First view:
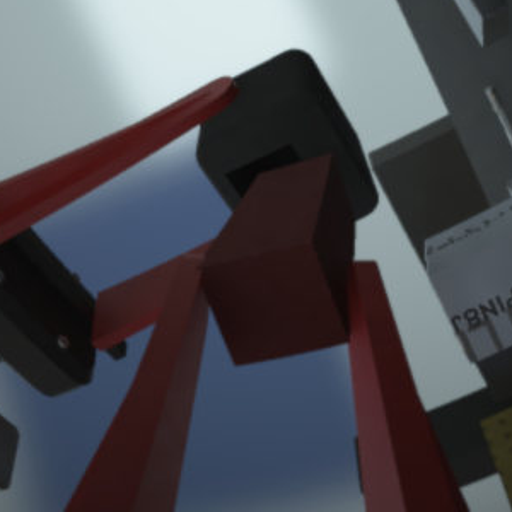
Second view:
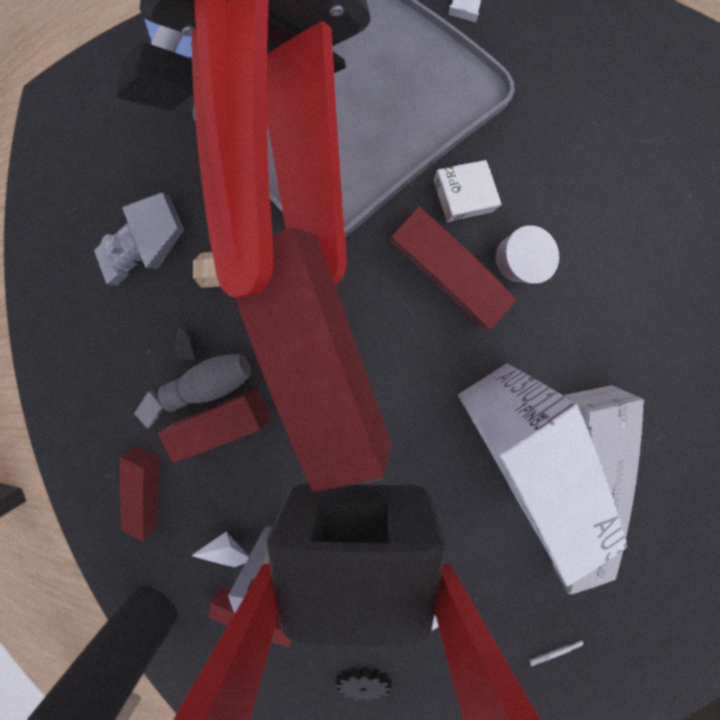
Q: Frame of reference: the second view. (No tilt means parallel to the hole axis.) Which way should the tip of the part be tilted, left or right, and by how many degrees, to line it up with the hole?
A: Left, 19 degrees
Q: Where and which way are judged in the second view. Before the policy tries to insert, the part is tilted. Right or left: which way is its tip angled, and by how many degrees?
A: Right, 19 degrees
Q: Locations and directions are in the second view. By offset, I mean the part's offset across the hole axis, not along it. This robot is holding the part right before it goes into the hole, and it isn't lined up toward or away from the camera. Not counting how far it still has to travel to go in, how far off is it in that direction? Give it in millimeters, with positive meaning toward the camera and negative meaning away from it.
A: -9.4 mm
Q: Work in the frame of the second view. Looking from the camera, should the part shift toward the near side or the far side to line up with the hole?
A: Near side
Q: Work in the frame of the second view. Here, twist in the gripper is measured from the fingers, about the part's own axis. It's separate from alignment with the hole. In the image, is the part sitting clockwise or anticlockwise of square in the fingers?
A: anticlockwise
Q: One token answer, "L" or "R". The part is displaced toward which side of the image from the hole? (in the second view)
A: R
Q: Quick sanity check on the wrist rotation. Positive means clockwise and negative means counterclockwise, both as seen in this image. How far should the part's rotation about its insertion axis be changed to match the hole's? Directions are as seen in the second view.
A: -9°
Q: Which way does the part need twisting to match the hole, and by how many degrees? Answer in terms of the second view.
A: Counterclockwise, 9°
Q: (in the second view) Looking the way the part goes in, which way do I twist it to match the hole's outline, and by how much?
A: Counterclockwise, 9°
